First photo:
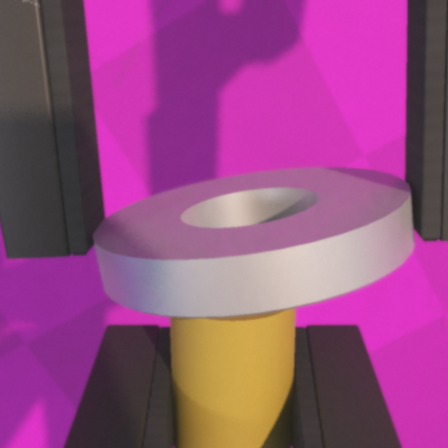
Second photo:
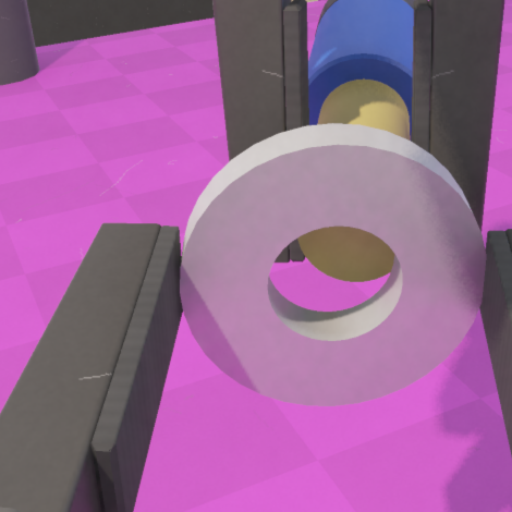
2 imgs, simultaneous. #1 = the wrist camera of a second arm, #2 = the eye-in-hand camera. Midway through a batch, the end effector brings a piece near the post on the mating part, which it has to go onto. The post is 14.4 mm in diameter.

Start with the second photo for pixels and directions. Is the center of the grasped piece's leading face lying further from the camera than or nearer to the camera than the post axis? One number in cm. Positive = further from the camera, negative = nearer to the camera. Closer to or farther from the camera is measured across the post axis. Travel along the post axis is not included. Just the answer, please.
+0.16
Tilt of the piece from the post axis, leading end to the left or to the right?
left
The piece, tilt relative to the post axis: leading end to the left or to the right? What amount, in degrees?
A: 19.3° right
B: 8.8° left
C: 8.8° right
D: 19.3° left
B
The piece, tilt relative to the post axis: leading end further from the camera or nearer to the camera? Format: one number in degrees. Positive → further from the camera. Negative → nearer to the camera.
-0.7
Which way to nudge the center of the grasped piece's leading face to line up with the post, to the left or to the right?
right
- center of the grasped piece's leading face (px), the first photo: (257, 257)
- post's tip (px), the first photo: (232, 295)
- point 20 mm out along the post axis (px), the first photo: (232, 118)
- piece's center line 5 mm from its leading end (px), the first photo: (250, 215)
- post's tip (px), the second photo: (355, 232)
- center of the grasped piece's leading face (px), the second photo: (330, 257)
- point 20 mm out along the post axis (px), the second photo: (347, 323)
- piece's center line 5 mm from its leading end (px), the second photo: (334, 280)
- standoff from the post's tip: 0.41 cm
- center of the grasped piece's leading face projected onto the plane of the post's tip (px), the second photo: (332, 241)
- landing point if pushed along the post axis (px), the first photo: (256, 290)
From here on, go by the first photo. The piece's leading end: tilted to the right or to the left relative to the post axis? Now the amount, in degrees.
right, 8.7°
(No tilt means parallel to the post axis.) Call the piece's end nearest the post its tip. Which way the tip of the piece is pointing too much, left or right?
It points too much to the right.
